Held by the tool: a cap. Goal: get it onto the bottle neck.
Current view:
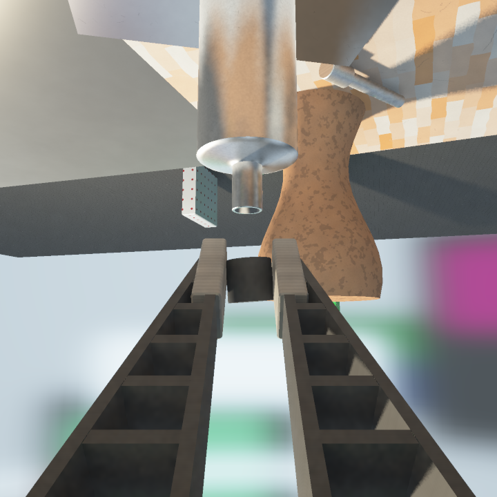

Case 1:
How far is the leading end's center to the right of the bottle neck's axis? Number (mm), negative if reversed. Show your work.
Leading end at [248, 259], bottle neck at [247, 210]
Gap along the axis ≈ 16.1 mm
Pushed straight on, it lands at [248, 214]
Its miss has a component of 1.1 px right
Scale that way ≈ 2.88 px/mm
Offset = 1.1 / 2.88 = 0.4 mm
So: +0.4

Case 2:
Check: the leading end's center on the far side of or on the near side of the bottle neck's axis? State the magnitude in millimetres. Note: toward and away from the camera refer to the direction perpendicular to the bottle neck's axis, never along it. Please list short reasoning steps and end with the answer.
Leading end at [248, 259], bottle neck at [247, 210]
Gap along the axis ≈ 16.1 mm
Pushed straight on, it lands at [248, 214]
Its miss has a component of 3.8 px to the far side
Scale that way ≈ 0.72 px/mm
Offset = 3.8 / 0.72 = 5.3 mm
So: 5.3 mm to the far side

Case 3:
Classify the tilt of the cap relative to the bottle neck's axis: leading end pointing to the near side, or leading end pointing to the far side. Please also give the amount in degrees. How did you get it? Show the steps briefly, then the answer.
If it were straight, the cap would be seen about 82° from end-on
It's seen about 84° from end-on
Its back end leans 84 - 82 = 2° to the far side, so its leading end points to the near side
So: 2° to the near side
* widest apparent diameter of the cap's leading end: 46 px
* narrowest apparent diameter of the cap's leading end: 5 px
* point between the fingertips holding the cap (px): [249, 258]
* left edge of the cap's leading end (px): [225, 261]
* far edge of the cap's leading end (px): [248, 262]
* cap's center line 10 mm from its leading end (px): [250, 288]
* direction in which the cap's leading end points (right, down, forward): [-0.07, -0.99, 0.14]
